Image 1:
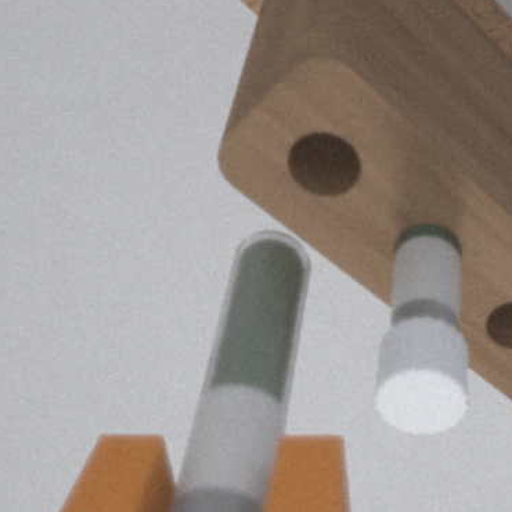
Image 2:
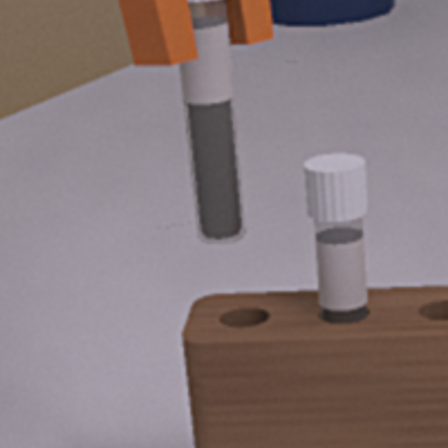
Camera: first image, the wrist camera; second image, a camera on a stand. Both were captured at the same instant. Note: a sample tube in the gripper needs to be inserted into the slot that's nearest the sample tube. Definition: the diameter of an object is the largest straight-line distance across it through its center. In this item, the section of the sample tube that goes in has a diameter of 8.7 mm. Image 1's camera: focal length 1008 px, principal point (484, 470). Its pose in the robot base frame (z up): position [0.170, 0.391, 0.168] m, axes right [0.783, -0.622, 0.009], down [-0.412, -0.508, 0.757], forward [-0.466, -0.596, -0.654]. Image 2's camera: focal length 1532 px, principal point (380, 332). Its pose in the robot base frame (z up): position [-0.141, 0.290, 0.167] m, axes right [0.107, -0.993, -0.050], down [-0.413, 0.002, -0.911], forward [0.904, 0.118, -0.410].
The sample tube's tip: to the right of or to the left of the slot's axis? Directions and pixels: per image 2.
Left

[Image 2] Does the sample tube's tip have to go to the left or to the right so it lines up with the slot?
Right

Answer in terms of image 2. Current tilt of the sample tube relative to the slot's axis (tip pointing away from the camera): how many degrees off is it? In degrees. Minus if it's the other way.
0

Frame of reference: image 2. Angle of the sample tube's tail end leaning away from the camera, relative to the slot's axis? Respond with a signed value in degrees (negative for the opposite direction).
0

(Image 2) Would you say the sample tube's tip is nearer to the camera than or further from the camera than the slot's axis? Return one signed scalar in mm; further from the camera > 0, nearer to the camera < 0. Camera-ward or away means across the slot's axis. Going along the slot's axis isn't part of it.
-3.6

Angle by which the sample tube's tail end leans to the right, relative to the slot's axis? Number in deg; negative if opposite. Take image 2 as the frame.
0
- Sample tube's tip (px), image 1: (274, 258)
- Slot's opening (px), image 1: (324, 165)
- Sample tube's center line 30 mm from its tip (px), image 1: (234, 452)
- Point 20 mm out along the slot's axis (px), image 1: (307, 264)
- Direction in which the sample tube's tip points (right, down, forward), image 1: [-0.01, -0.76, 0.65]
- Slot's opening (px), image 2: (244, 317)
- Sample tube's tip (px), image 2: (222, 236)
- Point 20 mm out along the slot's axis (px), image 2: (235, 214)
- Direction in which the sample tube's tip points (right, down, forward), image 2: [0.05, 0.91, 0.41]
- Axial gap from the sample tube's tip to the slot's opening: 17.4 mm
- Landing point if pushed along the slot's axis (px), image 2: (231, 326)
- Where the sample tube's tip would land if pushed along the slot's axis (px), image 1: (291, 173)
